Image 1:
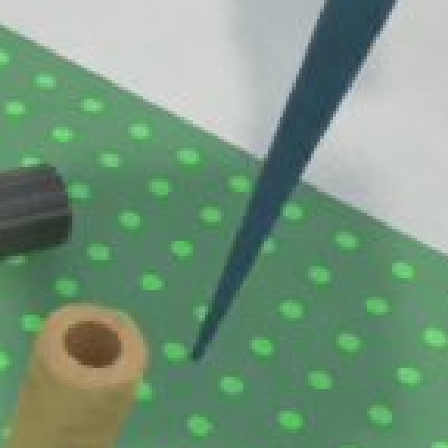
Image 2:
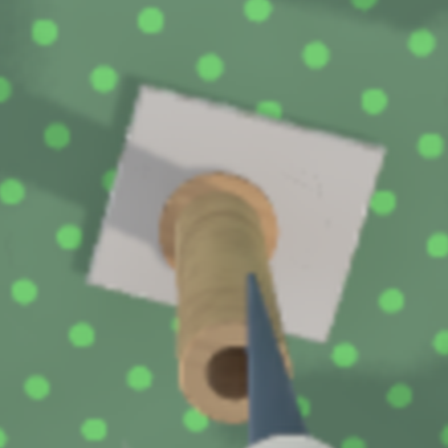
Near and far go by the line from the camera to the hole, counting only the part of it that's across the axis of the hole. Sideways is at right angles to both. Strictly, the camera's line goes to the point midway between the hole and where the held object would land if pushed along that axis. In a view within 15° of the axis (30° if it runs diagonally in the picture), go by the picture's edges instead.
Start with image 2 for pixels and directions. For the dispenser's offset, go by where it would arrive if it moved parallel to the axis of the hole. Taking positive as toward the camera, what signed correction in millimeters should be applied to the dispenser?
-9.5 mm
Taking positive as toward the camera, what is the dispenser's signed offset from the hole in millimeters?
+9.5 mm
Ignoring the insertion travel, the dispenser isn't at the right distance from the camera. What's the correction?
Move it farther from the camera.
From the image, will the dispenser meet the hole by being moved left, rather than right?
Yes
